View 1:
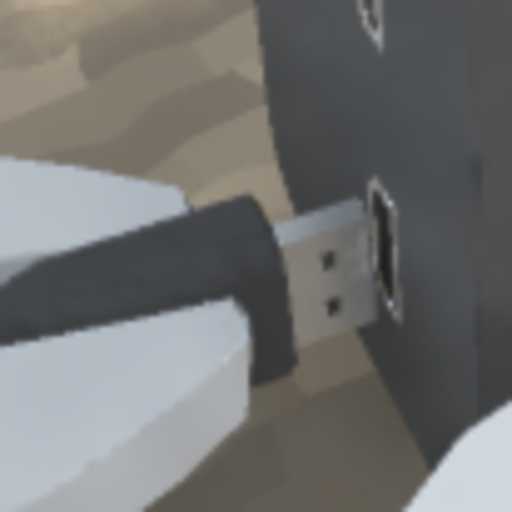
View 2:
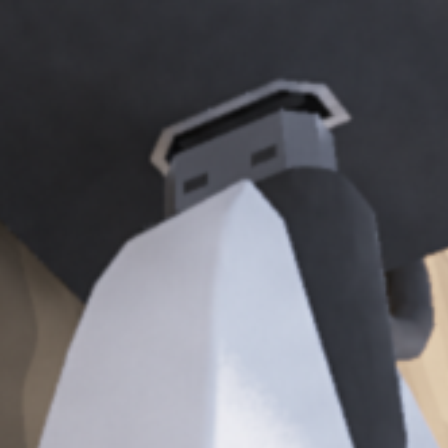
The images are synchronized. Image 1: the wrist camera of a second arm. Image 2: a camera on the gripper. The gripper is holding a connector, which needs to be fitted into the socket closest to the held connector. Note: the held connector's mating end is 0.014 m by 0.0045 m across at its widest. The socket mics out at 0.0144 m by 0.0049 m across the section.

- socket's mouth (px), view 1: (384, 246)
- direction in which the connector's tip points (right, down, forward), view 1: [0.92, -0.31, 0.25]
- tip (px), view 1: (365, 253)
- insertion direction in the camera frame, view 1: [0.92, -0.31, 0.24]
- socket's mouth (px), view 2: (241, 130)
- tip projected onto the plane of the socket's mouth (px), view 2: (240, 130)
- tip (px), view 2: (241, 147)
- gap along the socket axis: 2 mm
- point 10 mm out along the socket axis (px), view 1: (284, 279)
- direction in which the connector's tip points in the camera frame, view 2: [0.10, -0.66, 0.75]
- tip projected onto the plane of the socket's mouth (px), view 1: (384, 247)
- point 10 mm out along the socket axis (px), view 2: (246, 221)
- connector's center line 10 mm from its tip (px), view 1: (265, 286)

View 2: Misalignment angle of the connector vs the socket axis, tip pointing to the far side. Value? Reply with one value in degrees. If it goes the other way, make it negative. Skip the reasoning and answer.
0

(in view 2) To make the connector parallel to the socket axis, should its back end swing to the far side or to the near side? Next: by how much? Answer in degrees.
0°
